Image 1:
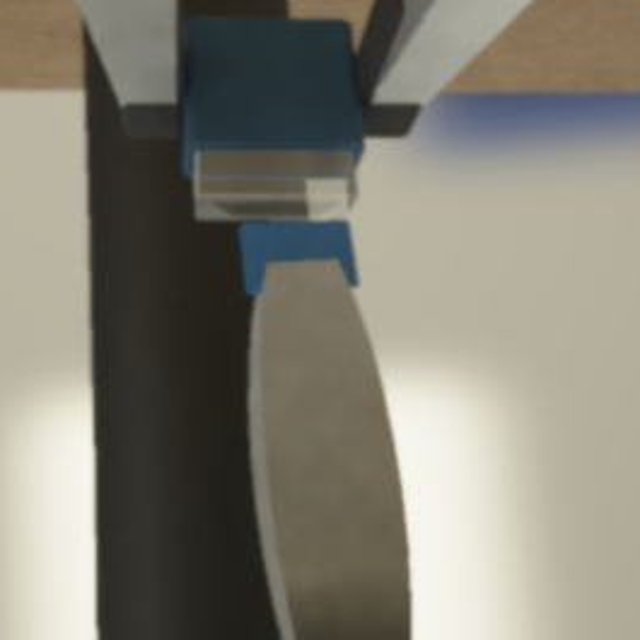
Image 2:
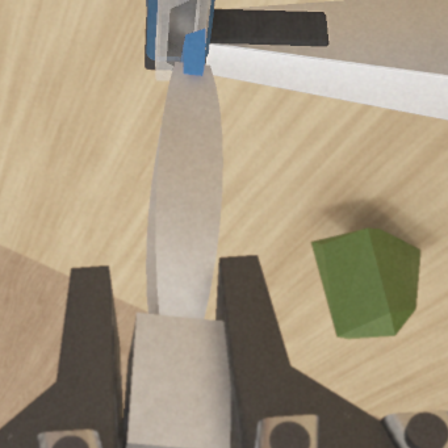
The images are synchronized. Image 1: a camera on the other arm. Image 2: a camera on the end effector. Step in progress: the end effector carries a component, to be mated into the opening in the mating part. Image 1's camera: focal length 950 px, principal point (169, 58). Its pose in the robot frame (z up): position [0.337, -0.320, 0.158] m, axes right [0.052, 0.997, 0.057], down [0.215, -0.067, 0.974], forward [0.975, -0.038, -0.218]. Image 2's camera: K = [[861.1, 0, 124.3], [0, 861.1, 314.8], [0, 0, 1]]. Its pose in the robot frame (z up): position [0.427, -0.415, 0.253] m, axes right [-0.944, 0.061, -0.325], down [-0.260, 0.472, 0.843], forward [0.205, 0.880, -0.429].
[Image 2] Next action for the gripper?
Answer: Tilt the component's rear end 4 deg to the right and 4 deg toward the viewer, pivoting on its tip. Twist it 4 deg anticlockwise, as seen from its rear end. Move the component 1.1 mm to the left and 2.0 mm toward the viewer. Then push it straight in.
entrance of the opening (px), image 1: (275, 209)
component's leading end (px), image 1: (292, 225)
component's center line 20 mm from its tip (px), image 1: (314, 394)
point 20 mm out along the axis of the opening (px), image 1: (284, 371)
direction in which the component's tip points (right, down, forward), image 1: [-0.07, -0.88, 0.46]
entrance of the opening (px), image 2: (182, 36)
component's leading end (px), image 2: (190, 57)
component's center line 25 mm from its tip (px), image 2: (184, 183)
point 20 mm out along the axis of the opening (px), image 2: (186, 129)
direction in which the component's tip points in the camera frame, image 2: [0.07, -0.89, 0.45]
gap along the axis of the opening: 2.6 mm
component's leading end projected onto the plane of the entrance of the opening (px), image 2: (189, 45)
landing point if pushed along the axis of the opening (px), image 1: (290, 205)
